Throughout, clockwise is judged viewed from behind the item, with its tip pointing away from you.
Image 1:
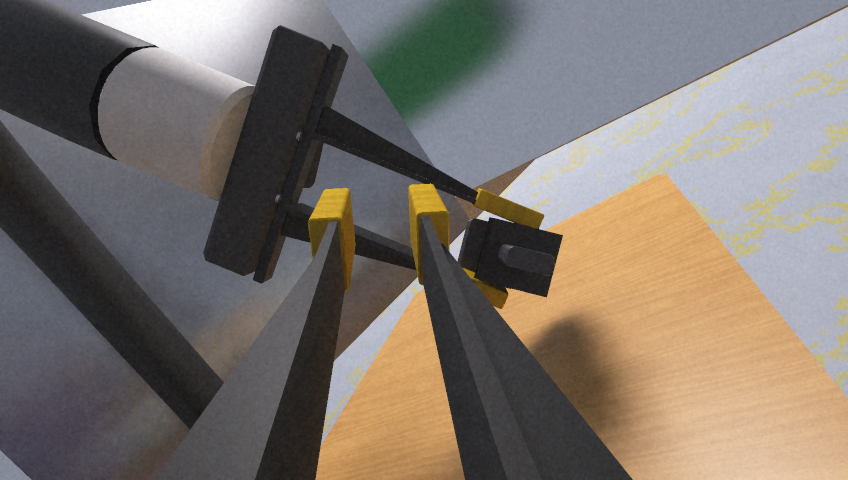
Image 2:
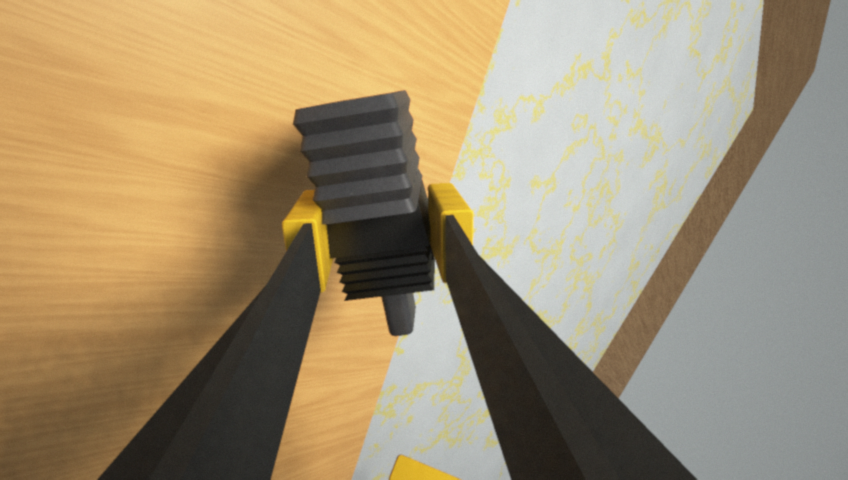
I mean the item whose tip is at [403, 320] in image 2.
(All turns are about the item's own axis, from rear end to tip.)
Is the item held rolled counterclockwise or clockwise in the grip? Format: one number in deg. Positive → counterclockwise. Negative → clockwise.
-8
